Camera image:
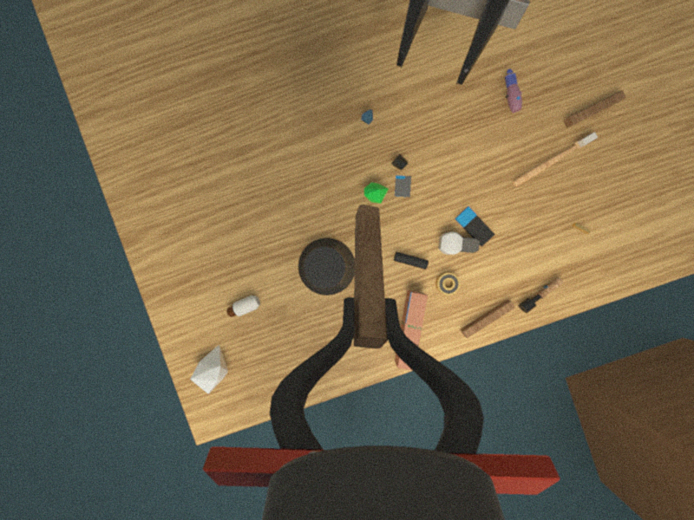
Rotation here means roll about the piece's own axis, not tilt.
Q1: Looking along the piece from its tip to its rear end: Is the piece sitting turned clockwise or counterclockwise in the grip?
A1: Counterclockwise
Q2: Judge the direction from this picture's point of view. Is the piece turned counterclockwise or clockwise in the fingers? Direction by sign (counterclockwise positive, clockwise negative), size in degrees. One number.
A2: -13
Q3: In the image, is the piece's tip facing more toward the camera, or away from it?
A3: Away
